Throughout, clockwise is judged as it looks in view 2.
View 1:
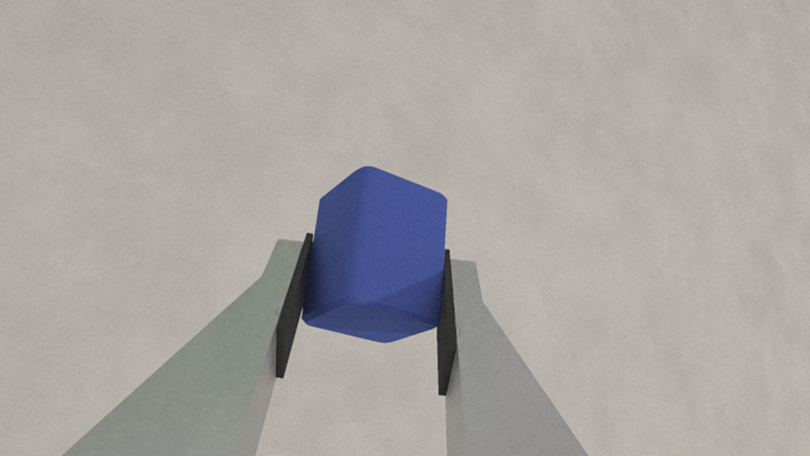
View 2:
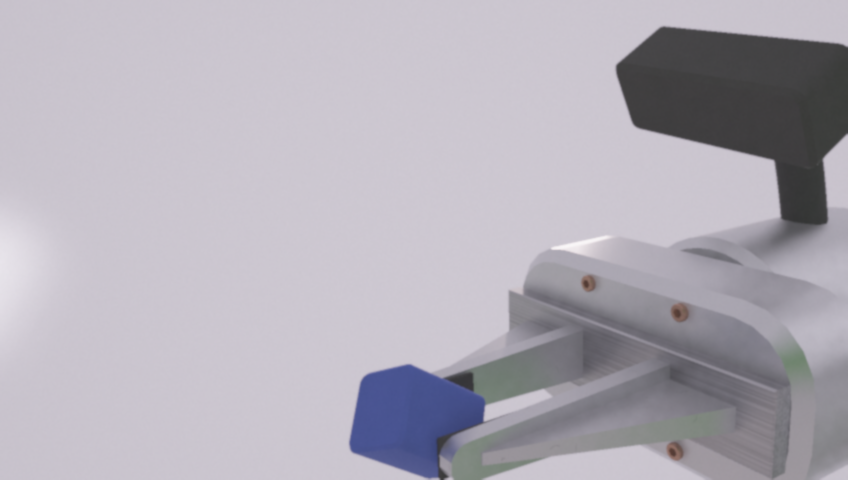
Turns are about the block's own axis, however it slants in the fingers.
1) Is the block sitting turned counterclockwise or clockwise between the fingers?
counterclockwise

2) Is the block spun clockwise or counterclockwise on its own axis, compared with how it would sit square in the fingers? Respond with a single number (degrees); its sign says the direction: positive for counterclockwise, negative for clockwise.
28
